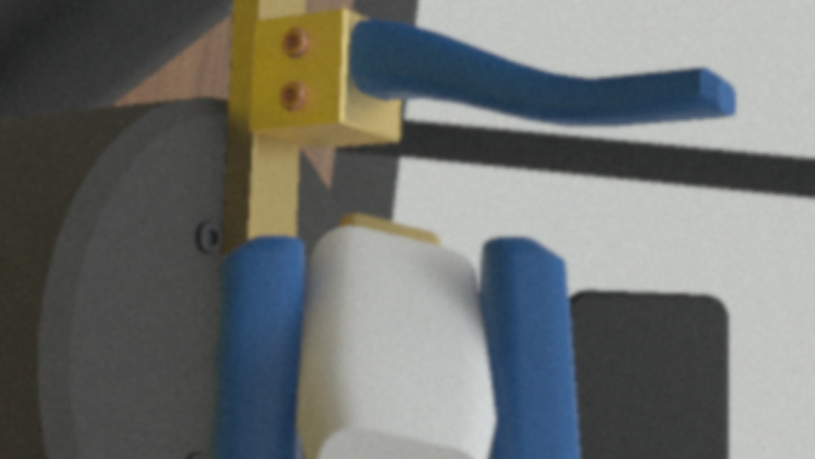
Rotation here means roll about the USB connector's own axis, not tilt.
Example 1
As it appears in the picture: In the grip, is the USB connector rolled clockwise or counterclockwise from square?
clockwise
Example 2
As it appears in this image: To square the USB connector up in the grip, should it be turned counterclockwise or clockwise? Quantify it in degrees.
counterclockwise, 15 deg
